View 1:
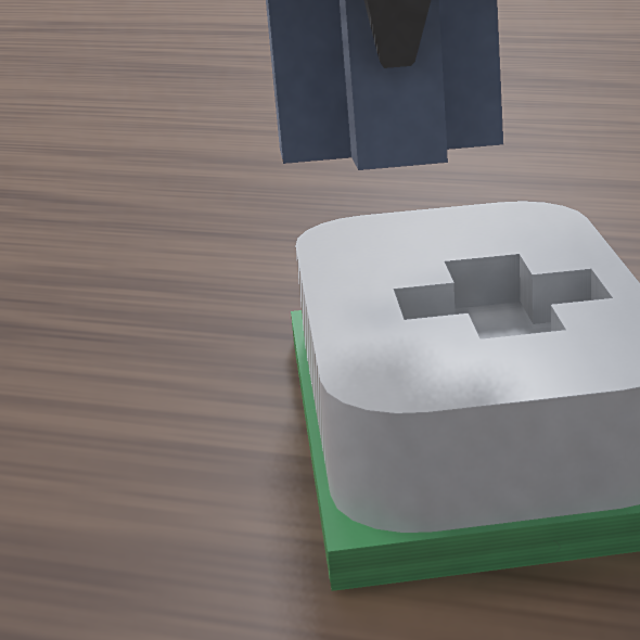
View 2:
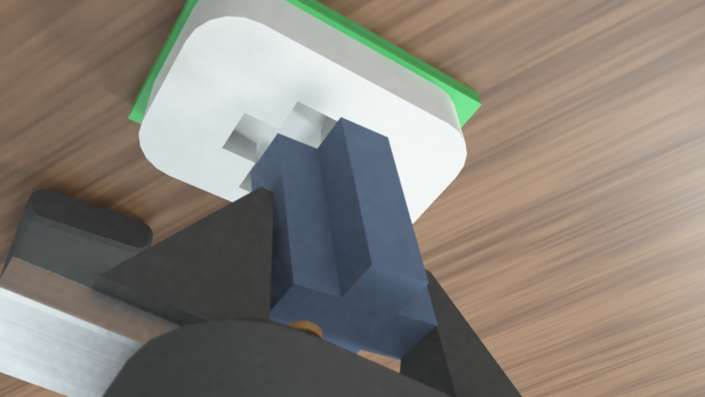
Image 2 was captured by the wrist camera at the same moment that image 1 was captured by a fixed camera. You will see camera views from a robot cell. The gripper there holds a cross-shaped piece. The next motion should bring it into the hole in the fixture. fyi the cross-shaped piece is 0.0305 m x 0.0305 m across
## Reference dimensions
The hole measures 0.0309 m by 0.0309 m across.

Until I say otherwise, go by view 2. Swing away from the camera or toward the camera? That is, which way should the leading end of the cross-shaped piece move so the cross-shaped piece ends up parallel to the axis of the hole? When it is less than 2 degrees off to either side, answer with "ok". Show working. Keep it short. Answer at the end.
If it were straight, the cross-shaped piece would be seen about 39° from end-on
It's seen about 43° from end-on
Its rear end leans 43 - 39 = 4° away from the camera, so its leading end points toward the camera
Final answer: Away
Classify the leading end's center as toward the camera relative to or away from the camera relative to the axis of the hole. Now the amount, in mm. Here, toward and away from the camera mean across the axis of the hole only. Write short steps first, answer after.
View 2: leading end at [326, 176], hole at [288, 156]
View 1: leading end at [389, 146], hole at [501, 293]
Let g be the gap along the axis, d the offset away from view 2's camera, and s the offset to the right in view 2
s ≈ 8.8 mm
In view 2 it looks 4.2 mm out along the axis: 0.61 g + 0.79 d - 0.03 s = 4.2
In view 1 it looks 21.1 mm out along the axis: 0.92 g + 0.25 d + 0.29 s = 21.1
Solving: g = 23.6 mm, d = -12.5 mm
Final answer: Toward, 12.5 mm
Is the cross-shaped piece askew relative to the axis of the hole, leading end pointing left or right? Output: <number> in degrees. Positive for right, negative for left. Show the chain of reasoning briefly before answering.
Leading end at [326, 176]
30 mm back along its center line: [344, 284]
If it were straight, that would be at [330, 279]
The difference has a component of 14.3 px right
At about 5.37 px/mm, that's 14.3 / 5.37 = 2.7 mm
Its rear end leans asin(2.7 / 30) = 5° that way, so its leading end points left
Final answer: -5
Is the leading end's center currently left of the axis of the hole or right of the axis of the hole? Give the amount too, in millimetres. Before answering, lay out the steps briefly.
Leading end at [326, 176], hole at [288, 156]
Gap along the axis ≈ 23.6 mm
Pushed straight in, it lands at [323, 115]
Its miss has a component of 35.7 px right
Scale that way ≈ 4.05 px/mm
Offset = 35.7 / 4.05 = 8.8 mm
Final answer: Right, 8.8 mm
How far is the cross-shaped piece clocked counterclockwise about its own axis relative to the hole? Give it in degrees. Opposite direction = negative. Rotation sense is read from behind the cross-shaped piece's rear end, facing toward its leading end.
0
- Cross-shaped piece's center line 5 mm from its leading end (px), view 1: [387, 111]
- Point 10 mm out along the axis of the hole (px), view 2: [287, 181]
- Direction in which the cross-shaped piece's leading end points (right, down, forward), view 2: [-0.14, -0.69, 0.71]
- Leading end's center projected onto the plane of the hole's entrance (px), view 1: [398, 300]
